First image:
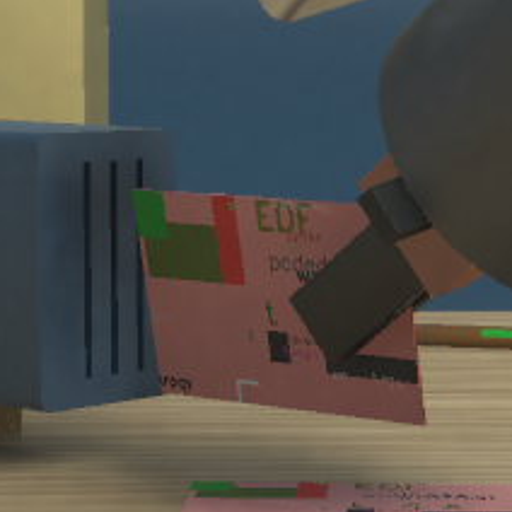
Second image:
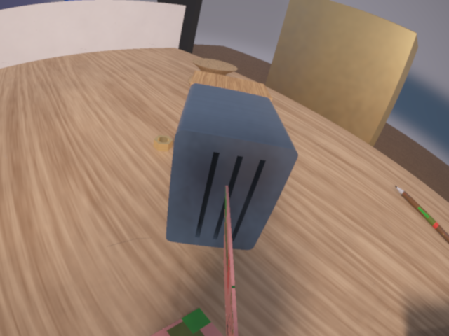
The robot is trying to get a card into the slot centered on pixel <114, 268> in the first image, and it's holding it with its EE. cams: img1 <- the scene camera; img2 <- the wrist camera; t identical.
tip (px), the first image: x=147, y=292
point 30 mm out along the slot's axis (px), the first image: x=200, y=276
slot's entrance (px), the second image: x=225, y=204
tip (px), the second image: x=225, y=230
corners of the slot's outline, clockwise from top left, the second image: x=237, y=155, x=243, y=156, x=216, y=239, x=212, y=239
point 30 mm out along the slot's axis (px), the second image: x=227, y=259
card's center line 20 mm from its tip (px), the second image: x=227, y=268
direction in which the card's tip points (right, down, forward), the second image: [-0.03, -0.59, 0.80]
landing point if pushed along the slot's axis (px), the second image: x=224, y=212
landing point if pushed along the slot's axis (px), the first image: x=116, y=288

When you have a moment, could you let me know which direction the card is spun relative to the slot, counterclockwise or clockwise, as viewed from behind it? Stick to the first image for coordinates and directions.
Counterclockwise

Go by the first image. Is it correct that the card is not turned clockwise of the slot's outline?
Yes

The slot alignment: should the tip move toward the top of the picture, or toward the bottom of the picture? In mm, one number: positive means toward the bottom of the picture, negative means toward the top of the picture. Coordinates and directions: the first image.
-5

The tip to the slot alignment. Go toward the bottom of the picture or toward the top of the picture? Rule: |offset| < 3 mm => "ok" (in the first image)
up

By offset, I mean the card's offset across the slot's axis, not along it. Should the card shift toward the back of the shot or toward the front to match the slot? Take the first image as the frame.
Toward the front

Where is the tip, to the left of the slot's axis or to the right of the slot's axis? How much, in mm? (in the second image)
1 mm left

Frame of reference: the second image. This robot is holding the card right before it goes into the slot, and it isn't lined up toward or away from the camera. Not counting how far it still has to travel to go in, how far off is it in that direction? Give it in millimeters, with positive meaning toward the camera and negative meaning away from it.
-5 mm

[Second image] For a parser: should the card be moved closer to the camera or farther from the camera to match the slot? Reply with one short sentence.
It should be moved closer to the camera.
